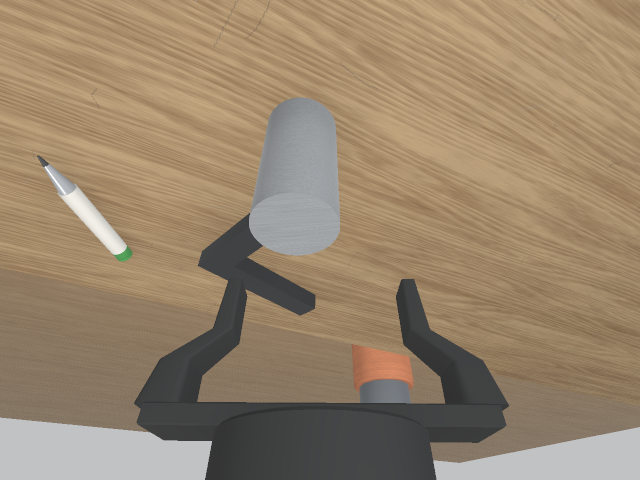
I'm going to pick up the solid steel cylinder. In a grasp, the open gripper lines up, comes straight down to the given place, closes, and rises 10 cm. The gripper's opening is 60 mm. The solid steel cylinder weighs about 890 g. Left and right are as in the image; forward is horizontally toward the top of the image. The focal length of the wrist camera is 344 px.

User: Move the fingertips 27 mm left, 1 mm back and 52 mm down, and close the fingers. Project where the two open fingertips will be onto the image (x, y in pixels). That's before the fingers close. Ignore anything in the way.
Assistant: (206, 198) and (327, 199)

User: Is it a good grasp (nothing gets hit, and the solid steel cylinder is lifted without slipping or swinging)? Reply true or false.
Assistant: false

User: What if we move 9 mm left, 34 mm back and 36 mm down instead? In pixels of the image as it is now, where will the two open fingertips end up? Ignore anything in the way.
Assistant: (249, 266) and (361, 266)

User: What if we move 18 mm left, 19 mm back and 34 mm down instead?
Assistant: (224, 251) and (345, 251)
